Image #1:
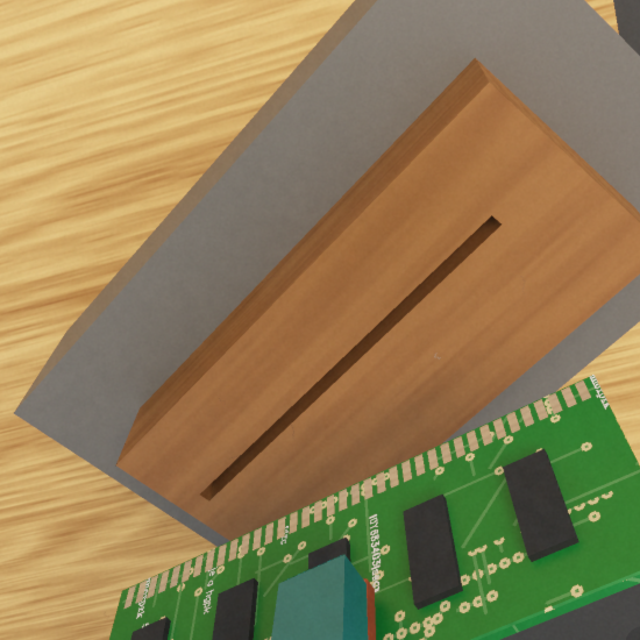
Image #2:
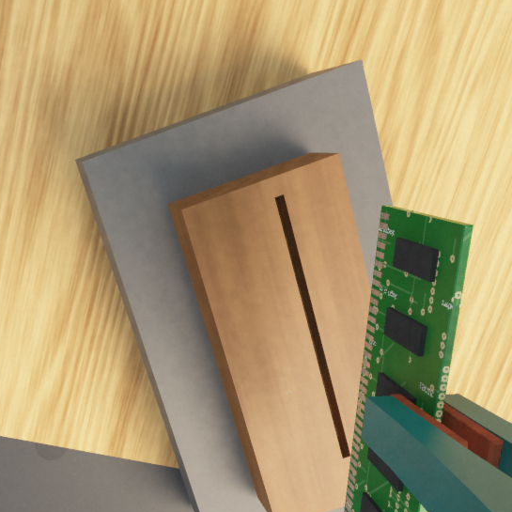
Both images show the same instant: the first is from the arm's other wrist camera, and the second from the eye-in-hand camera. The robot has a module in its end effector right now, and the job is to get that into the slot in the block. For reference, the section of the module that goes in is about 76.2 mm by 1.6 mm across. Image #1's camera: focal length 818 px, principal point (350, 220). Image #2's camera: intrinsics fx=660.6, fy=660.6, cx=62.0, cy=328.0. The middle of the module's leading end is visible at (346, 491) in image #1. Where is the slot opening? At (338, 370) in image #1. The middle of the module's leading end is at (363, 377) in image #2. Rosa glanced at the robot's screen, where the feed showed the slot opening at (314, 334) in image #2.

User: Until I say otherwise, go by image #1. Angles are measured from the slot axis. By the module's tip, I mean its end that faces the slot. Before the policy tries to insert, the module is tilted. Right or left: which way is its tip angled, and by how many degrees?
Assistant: Left, 3 degrees
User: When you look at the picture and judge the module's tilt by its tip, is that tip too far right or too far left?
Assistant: The tip is too far left.
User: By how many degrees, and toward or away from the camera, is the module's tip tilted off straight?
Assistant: 2 degrees, toward the camera.
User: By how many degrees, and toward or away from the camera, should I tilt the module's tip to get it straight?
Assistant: 2 degrees, away from the camera.
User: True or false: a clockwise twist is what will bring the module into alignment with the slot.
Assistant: False
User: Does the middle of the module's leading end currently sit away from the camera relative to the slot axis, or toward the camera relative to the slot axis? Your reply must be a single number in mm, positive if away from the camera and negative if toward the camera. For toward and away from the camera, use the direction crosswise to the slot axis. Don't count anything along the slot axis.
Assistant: 0.2
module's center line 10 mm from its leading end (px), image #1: (348, 547)
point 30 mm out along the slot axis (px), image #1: (332, 490)
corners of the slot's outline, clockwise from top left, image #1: (202, 491), (487, 219), (497, 228), (212, 498)
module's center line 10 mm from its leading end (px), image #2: (384, 394)
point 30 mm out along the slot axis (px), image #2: (370, 370)
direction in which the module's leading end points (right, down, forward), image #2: [0.01, -0.29, 0.96]
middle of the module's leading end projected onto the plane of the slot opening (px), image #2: (309, 339)
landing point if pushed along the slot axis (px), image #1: (349, 372)
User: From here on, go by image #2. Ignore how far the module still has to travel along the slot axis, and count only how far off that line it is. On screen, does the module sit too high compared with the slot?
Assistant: No
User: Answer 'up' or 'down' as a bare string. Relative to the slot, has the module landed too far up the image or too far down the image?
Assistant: down
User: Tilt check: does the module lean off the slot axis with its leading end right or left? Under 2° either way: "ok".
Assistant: right
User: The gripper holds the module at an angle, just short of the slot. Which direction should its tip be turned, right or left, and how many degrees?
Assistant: Left, 3 degrees
